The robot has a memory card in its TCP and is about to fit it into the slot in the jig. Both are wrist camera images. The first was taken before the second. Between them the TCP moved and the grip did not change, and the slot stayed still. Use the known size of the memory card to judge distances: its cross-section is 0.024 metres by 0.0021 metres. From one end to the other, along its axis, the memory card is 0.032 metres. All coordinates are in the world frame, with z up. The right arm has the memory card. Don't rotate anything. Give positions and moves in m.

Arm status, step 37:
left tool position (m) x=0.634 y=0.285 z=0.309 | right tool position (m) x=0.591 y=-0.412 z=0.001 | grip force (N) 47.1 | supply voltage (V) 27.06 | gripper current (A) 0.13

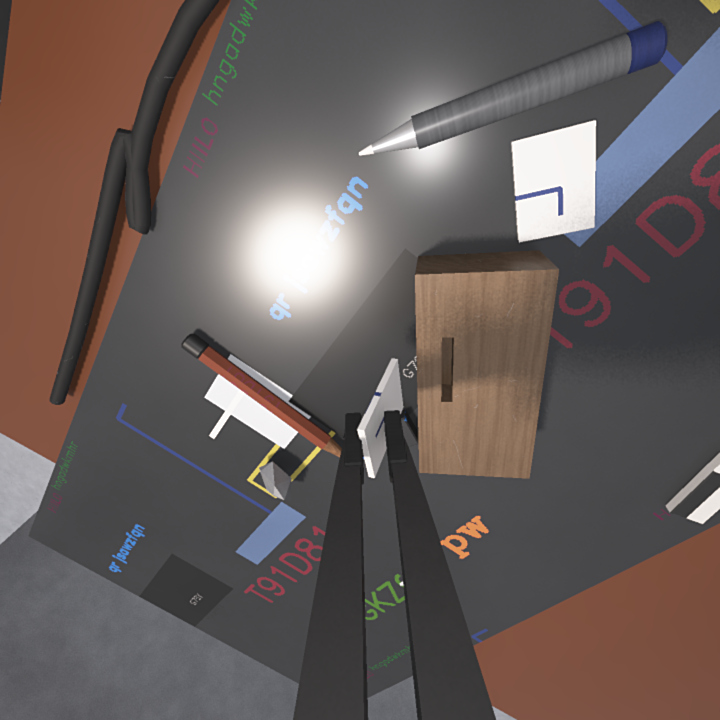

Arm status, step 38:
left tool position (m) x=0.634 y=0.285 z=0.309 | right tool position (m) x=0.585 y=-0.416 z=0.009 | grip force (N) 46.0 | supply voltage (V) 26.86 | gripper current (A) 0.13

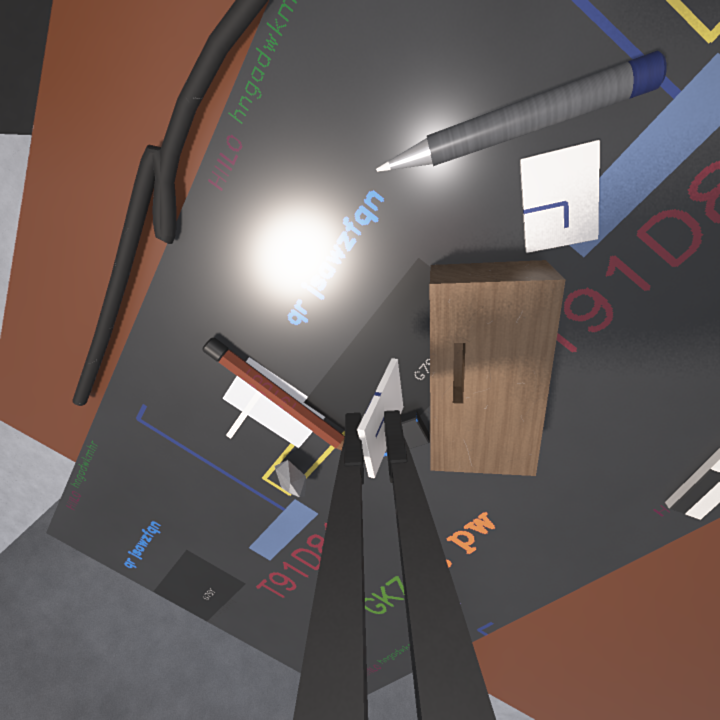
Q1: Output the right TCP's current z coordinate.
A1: 0.009 m
